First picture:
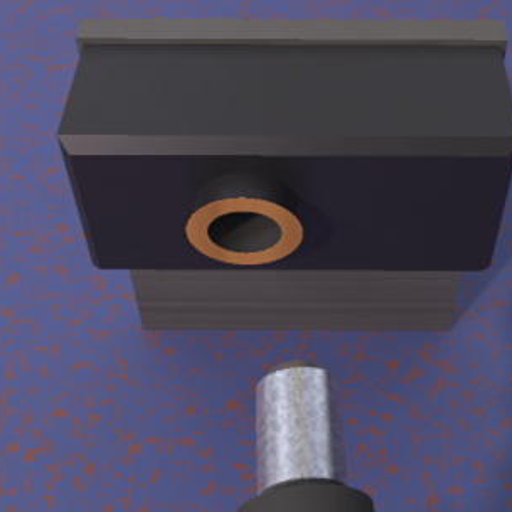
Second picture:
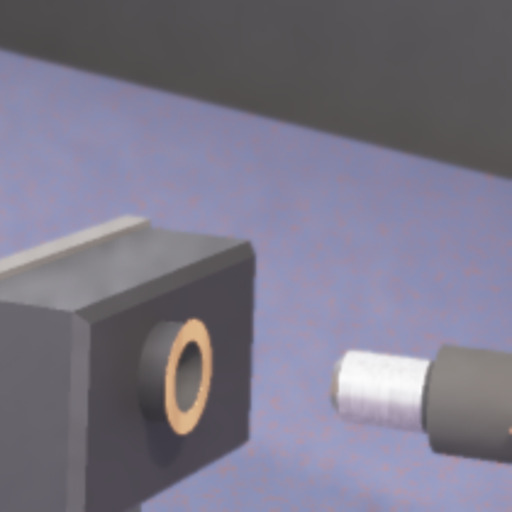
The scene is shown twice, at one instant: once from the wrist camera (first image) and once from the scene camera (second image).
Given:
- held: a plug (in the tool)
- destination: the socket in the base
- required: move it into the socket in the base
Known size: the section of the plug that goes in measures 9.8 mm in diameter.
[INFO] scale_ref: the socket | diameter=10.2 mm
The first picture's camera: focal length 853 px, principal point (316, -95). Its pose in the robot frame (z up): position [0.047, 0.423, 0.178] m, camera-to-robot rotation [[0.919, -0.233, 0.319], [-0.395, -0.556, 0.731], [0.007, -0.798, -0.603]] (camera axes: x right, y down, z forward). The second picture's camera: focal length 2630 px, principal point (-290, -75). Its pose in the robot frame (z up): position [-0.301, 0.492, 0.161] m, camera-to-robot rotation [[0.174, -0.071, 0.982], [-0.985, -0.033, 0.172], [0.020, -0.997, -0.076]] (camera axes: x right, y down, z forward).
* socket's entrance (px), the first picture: (244, 232)
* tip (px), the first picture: (296, 374)
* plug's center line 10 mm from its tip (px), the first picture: (302, 469)
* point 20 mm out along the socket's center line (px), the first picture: (233, 387)
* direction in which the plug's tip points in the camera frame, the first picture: [-0.08, -0.60, 0.80]
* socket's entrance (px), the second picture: (188, 376)
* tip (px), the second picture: (337, 385)
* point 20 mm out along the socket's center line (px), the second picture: (327, 399)
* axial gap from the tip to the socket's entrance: 19 mm
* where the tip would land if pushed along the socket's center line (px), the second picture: (209, 364)
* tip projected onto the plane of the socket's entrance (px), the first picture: (299, 231)
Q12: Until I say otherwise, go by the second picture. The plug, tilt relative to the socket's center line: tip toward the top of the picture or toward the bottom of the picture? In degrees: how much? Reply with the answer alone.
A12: 1° down
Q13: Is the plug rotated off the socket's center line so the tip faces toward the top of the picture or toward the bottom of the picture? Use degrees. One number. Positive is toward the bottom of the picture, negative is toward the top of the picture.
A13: 1
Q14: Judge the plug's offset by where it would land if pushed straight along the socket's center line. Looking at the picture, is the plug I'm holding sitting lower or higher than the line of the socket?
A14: higher
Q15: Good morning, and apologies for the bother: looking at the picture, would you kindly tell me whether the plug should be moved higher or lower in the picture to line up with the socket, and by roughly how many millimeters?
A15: Lower, by 2 mm
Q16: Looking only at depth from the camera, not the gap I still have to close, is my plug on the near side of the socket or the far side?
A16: It's on the far side.
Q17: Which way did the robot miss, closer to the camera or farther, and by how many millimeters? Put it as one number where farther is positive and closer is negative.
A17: +7 mm
